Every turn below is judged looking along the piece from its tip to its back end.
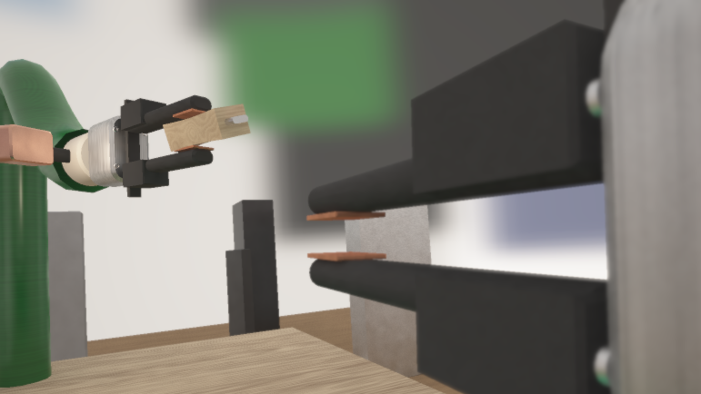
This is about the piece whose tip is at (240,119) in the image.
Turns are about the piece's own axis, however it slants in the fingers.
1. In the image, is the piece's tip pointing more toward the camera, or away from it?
toward
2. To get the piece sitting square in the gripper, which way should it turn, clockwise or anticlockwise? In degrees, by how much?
clockwise, 18°
